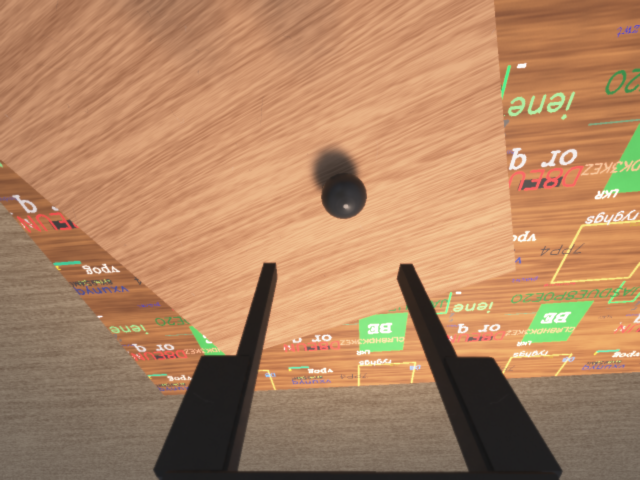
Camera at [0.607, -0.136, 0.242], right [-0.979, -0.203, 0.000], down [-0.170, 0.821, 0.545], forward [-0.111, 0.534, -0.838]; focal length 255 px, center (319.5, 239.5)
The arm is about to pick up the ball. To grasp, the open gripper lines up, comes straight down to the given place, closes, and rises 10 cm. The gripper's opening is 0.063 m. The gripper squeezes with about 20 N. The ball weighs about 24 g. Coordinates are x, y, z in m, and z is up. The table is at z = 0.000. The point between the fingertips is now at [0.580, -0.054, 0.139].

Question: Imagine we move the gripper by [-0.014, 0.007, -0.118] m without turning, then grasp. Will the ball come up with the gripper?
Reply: Yes

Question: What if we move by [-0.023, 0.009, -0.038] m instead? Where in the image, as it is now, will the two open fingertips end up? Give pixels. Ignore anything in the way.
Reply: [317, 248] and [411, 249]

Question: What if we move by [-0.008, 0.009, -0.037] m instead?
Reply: [295, 246] and [389, 247]

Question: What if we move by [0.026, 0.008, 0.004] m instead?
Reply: [223, 278] and [346, 279]

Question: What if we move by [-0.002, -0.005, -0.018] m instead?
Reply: [286, 242] and [396, 243]

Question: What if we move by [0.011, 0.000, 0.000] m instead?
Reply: [254, 266] and [377, 267]

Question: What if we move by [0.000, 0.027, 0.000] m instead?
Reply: [271, 305] and [380, 306]

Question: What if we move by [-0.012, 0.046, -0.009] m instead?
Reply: [290, 316] and [386, 317]

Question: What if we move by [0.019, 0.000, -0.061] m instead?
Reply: [262, 210] and [350, 211]
